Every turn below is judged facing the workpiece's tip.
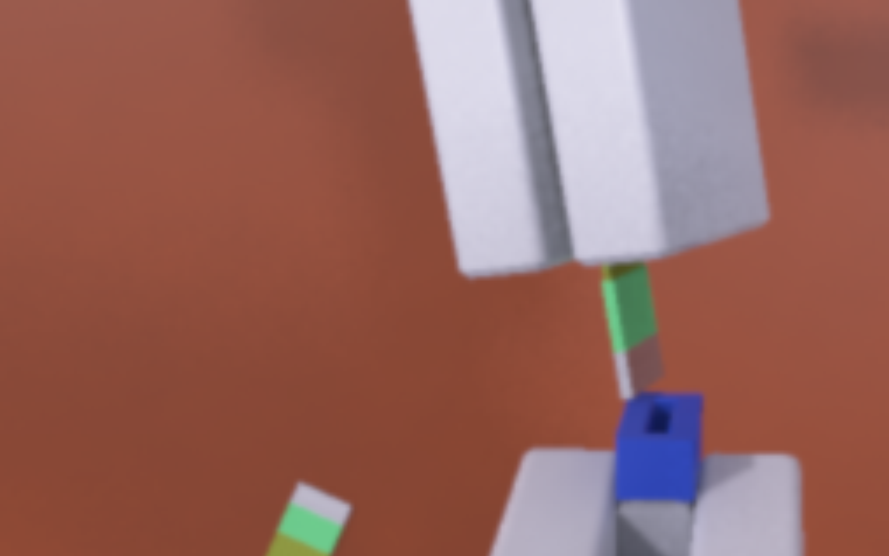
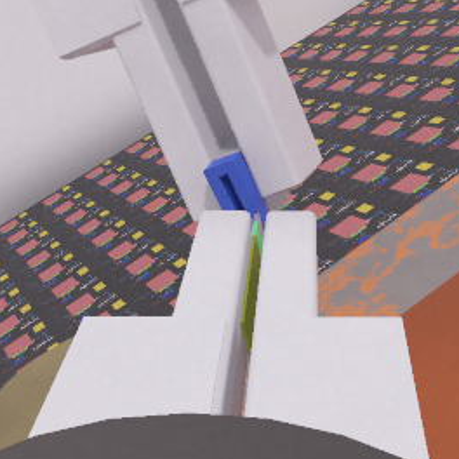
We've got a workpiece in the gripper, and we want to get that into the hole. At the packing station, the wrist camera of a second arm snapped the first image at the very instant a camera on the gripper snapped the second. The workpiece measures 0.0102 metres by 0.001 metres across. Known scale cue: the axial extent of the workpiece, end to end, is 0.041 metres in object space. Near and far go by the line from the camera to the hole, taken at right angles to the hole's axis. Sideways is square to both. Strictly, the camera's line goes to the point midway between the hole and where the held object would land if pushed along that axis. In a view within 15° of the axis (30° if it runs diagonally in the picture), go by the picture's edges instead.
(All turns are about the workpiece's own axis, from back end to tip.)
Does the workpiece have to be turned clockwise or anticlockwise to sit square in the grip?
anticlockwise
